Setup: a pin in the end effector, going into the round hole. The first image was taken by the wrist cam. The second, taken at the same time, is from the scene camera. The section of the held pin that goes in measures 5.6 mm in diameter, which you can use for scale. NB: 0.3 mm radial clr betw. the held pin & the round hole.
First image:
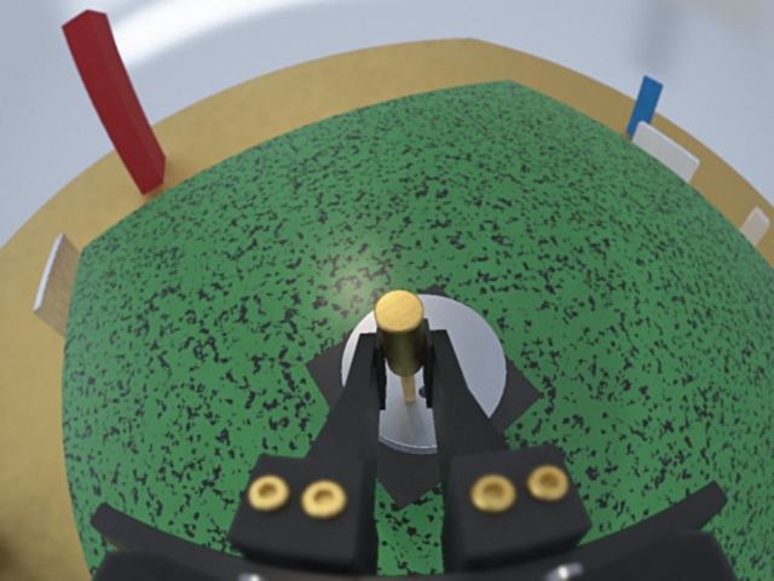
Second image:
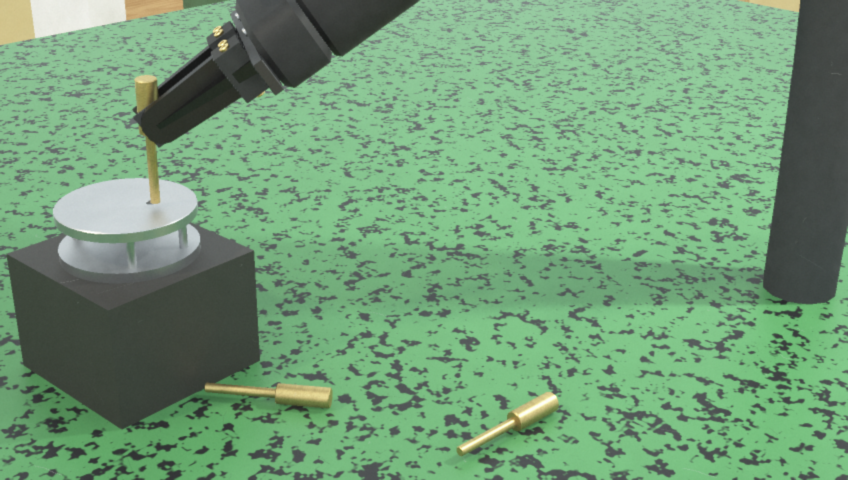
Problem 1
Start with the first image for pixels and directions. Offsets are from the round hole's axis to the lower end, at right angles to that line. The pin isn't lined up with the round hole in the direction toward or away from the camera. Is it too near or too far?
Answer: Too near
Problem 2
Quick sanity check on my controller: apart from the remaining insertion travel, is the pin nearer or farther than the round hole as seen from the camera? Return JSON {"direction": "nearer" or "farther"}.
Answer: {"direction": "nearer"}
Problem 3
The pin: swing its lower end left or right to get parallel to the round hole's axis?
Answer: left
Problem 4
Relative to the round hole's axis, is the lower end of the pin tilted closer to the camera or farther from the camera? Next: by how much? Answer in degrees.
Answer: farther, 1°
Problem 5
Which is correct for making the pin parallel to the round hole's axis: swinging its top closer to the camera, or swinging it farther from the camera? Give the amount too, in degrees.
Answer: farther, 1°
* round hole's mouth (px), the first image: (425, 391)
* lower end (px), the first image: (409, 395)
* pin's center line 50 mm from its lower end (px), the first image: (404, 351)
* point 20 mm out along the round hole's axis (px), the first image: (427, 377)
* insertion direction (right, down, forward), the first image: [0.06, 0.57, 0.82]
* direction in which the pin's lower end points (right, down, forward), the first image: [0.10, 0.56, 0.82]
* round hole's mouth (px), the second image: (151, 202)
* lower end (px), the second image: (155, 202)
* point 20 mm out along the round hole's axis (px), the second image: (148, 170)
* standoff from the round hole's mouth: 2.8 mm
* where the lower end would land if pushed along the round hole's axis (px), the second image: (156, 206)
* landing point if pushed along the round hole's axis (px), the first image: (409, 397)
